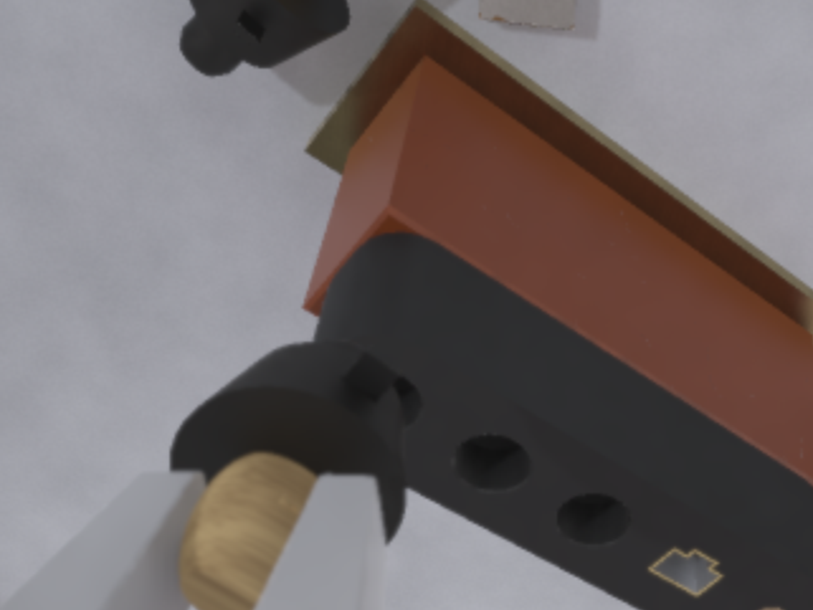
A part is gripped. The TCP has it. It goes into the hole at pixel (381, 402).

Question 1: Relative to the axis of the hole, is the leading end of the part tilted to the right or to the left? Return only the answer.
Right
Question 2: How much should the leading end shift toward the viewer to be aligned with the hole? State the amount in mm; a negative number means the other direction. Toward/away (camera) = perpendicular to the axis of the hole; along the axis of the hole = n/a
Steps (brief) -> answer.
Leading end at (343,367), hole at (381,402)
Gap along the axis ≈ 24.3 mm
Pushed straight in, it lands at (368,270)
Its miss has a component of 125.6 px toward the viewer
Scale that way ≈ 4.71 px/mm
Offset = 125.6 / 4.71 = 26.7 mm
Answer: -26.7
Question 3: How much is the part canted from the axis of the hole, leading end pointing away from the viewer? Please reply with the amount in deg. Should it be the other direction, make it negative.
7
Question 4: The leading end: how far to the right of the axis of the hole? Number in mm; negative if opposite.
-6.7
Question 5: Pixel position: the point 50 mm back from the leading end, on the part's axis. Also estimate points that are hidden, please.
(236,597)
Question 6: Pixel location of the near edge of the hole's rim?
(388,372)
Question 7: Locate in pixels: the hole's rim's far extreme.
(374,431)
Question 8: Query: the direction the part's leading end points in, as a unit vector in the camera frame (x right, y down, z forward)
[0.00, -0.57, 0.82]
